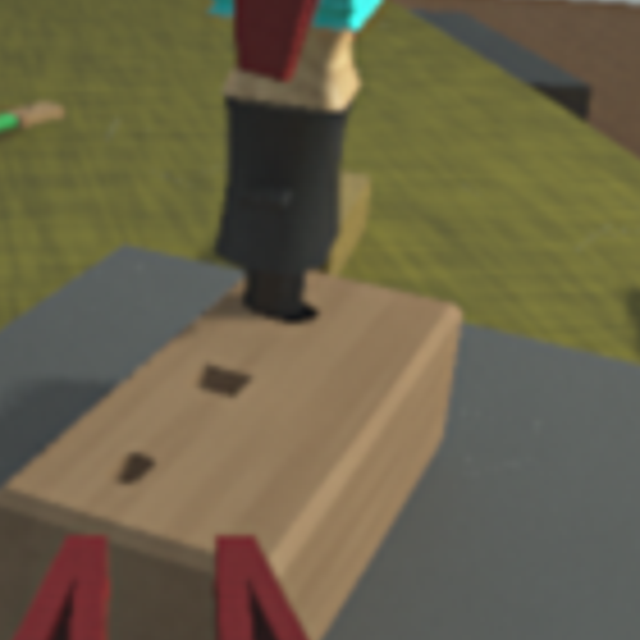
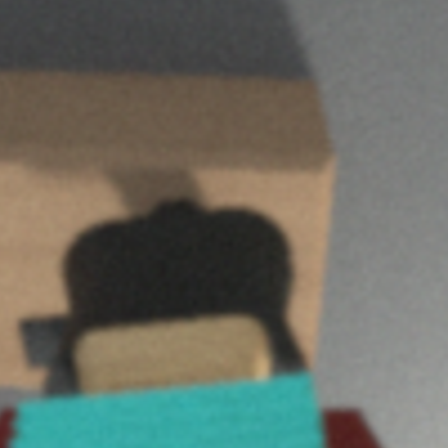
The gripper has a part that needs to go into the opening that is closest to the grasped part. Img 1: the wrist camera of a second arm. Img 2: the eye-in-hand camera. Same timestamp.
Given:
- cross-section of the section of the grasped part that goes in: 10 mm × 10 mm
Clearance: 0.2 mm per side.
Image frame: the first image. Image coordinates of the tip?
(272, 306)
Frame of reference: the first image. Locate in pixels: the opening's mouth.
(288, 311)
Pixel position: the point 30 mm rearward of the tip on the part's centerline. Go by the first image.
(287, 140)
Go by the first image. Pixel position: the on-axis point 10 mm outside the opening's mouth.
(293, 257)
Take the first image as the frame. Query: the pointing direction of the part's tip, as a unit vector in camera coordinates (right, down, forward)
[-0.05, 0.90, 0.44]
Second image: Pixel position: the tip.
(178, 228)
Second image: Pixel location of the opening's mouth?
(176, 246)
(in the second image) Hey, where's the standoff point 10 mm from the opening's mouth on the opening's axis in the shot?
(176, 284)
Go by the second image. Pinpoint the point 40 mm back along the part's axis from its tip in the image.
(177, 402)
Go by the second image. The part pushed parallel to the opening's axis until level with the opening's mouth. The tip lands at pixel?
(178, 228)
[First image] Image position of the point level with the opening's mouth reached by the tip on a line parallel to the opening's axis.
(272, 307)
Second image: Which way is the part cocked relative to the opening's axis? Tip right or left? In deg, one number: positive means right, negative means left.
0
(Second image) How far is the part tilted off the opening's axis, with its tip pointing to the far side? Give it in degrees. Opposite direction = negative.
0
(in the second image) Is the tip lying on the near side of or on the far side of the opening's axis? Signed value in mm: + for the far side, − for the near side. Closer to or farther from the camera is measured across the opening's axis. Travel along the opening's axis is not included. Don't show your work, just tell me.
-3
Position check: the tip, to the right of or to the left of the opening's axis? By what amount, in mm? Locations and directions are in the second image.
0 mm
